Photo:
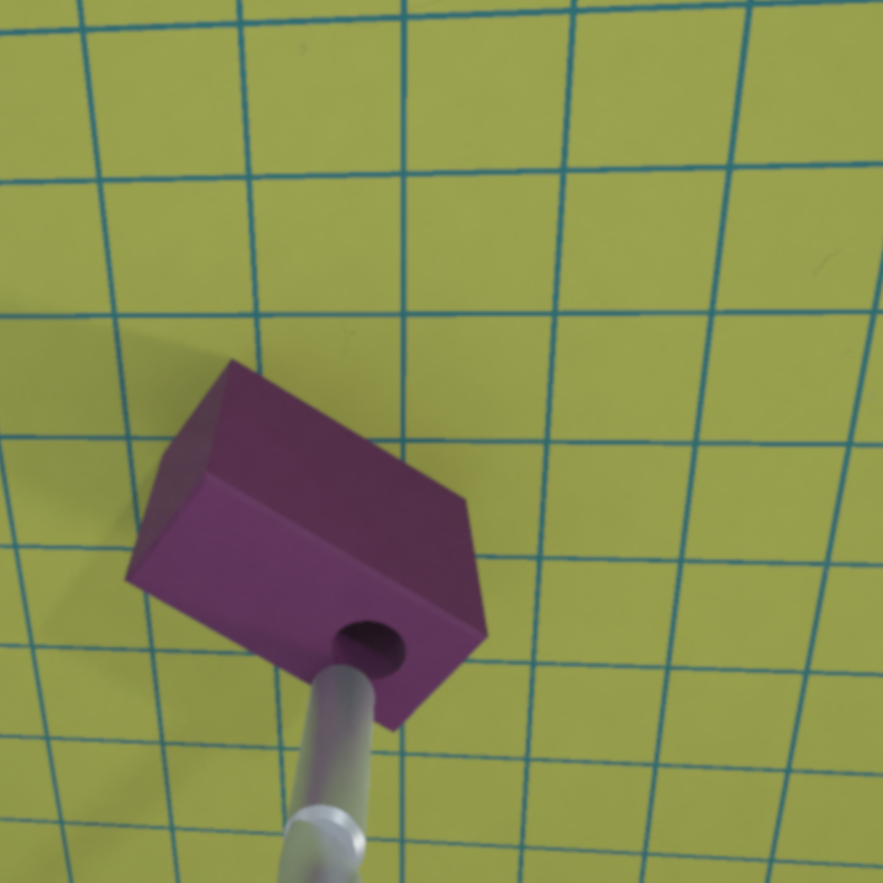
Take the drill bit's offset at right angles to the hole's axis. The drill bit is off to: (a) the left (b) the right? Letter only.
a

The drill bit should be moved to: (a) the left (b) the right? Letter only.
b

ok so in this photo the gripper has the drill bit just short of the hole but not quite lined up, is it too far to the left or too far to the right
too far to the left

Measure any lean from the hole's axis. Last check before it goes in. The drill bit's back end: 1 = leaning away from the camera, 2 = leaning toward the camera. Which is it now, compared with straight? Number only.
2

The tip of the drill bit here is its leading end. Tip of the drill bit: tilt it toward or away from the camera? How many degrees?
Toward, 17°

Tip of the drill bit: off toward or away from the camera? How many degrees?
Away, 17°

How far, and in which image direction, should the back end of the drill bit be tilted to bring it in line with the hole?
3° to the right

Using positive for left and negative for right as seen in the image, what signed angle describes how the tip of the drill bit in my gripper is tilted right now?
-3°

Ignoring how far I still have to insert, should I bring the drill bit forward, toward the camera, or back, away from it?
I should bring it forward.
